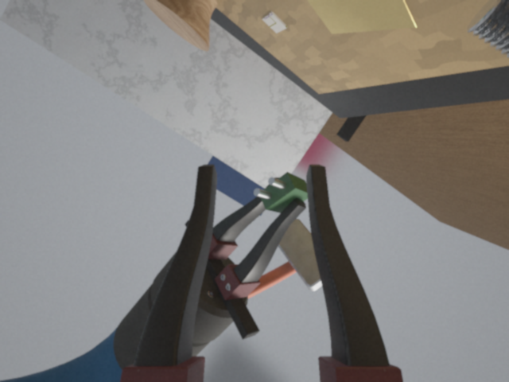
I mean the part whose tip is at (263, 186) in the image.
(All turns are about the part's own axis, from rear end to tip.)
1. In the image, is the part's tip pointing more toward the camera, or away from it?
Toward

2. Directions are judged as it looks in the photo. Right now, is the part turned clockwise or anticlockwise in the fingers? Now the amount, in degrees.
14 degrees clockwise

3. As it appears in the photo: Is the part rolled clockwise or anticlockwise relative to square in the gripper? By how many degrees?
14 degrees clockwise
